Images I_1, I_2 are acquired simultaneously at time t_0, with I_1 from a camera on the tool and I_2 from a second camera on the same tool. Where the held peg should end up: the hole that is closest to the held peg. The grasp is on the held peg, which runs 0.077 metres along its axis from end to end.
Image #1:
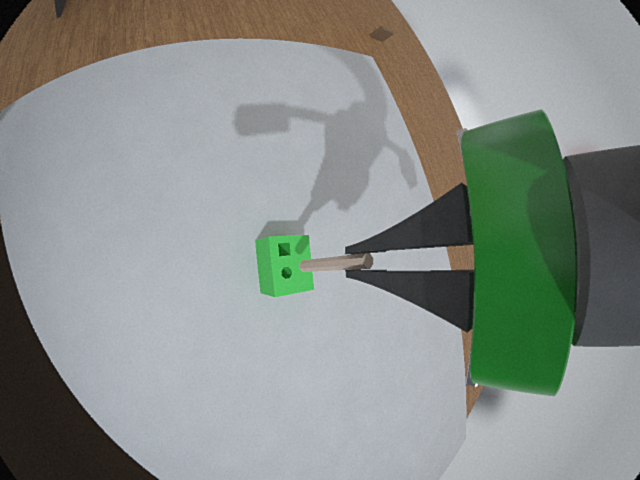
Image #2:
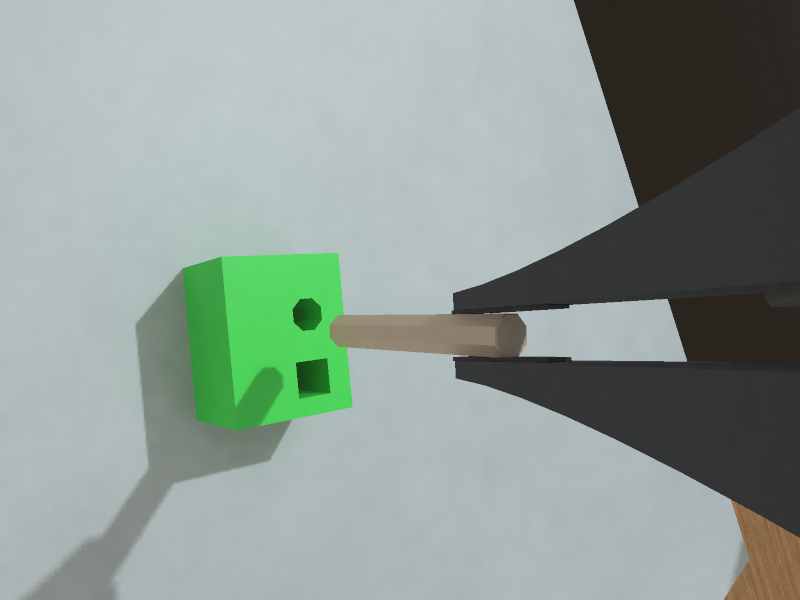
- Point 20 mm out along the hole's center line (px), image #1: (296, 273)
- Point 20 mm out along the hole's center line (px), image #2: (335, 311)
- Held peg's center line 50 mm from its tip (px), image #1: (341, 263)
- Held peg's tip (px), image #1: (304, 266)
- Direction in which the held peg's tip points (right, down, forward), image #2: [-0.58, 0.02, 0.81]
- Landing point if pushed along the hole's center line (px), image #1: (289, 266)
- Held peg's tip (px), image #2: (342, 330)
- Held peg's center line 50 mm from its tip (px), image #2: (439, 333)
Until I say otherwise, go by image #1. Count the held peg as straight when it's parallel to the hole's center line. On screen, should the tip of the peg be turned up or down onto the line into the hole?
up
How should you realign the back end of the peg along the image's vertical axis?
Tilt it down
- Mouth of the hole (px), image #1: (286, 272)
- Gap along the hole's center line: 2.91 cm
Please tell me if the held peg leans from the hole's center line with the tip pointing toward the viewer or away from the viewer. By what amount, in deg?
Toward, 1°
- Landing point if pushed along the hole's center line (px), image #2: (300, 332)
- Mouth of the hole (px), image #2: (307, 314)
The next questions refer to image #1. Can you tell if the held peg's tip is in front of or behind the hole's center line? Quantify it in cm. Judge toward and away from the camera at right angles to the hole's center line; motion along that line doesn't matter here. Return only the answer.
Behind, 0.25 cm
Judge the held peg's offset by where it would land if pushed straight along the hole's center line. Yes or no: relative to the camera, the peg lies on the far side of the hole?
Yes
